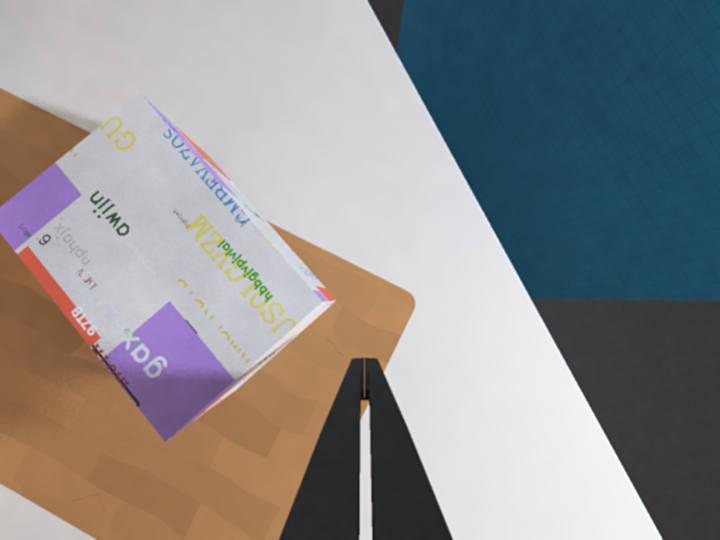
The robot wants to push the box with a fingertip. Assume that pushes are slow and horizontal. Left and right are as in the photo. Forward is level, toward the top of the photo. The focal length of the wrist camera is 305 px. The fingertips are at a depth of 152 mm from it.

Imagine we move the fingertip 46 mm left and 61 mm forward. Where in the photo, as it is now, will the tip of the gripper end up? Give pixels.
(276, 241)

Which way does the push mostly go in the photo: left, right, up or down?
up

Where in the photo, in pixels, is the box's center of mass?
(193, 266)

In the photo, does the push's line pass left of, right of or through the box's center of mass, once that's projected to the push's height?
Right of it

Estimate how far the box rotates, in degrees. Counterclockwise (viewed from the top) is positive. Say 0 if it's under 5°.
21
